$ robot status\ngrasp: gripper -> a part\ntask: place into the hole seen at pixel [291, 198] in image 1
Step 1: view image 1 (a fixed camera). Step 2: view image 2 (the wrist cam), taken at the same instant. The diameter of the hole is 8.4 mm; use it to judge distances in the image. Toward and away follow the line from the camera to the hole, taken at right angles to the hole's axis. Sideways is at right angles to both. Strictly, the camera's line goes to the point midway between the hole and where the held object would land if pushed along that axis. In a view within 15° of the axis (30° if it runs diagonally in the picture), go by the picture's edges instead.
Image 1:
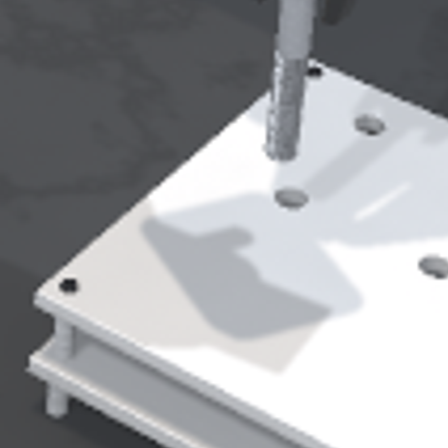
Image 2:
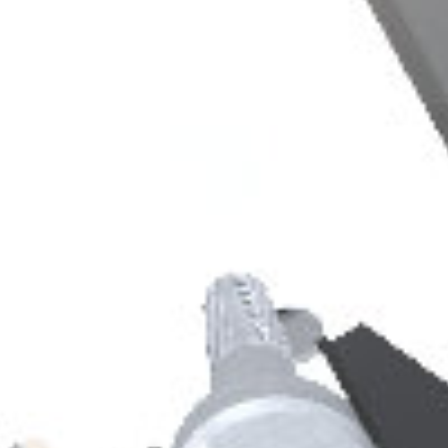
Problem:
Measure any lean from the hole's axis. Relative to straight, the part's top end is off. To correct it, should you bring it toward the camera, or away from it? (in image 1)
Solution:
away

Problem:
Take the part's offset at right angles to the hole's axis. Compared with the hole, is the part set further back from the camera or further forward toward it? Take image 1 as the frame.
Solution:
Further forward

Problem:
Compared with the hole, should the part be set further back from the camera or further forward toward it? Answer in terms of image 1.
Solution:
Further back

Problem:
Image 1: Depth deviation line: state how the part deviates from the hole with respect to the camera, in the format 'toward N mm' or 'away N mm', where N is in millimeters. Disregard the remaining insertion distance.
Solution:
toward 13.6 mm

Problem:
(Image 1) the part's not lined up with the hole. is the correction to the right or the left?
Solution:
to the right
